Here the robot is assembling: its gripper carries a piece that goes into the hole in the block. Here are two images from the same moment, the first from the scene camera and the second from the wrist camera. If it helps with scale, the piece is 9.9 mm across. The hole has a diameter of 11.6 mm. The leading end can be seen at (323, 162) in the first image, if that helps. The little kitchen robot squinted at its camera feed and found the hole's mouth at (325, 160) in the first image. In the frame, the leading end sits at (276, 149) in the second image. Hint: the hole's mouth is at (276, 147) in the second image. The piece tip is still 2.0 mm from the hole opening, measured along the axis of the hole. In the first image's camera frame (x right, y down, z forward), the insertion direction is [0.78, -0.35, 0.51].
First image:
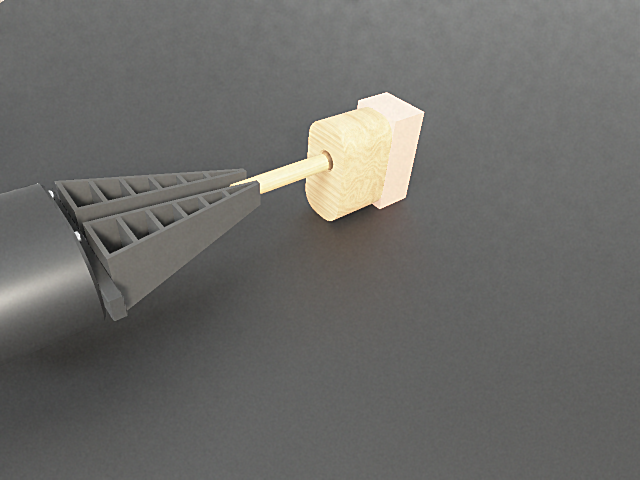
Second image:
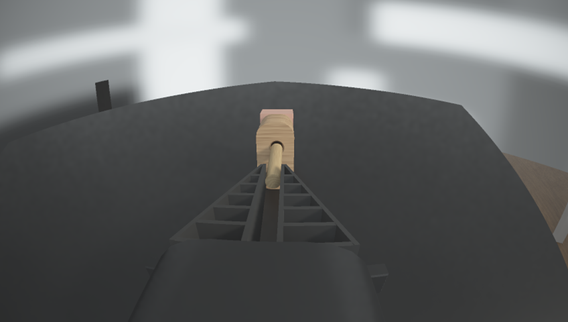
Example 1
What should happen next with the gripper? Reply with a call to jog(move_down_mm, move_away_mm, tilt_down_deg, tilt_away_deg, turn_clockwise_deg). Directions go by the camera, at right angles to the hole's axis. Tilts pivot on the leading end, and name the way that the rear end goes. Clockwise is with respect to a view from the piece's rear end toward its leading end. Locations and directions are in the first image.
jog(-0.2, -0.1, 0, 0, 0)
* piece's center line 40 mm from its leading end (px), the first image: (265, 182)
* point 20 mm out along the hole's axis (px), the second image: (275, 156)
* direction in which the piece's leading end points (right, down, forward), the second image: [0.01, -0.39, 0.92]
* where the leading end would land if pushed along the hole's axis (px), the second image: (276, 148)
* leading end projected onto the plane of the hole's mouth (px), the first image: (325, 161)
